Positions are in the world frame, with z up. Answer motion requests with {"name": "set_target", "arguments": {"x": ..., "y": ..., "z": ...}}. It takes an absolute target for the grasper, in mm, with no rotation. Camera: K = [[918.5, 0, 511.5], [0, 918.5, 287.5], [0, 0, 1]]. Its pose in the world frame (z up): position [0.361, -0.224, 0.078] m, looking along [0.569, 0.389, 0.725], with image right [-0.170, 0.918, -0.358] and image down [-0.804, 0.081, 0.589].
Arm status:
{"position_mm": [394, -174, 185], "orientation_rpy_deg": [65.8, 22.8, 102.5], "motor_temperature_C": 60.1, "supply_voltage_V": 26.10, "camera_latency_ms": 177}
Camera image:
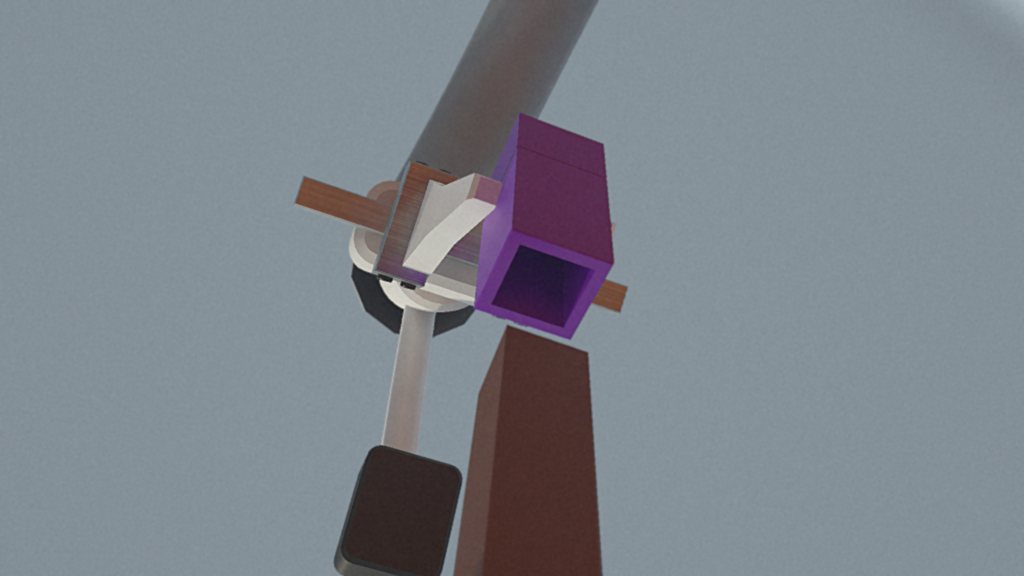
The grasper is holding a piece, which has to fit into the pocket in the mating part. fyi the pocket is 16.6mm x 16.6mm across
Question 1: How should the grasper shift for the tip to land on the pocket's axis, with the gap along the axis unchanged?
{"name": "set_target", "arguments": {"x": 393, "y": -172, "z": 185}}
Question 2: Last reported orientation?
[65.8, 22.8, 102.5]
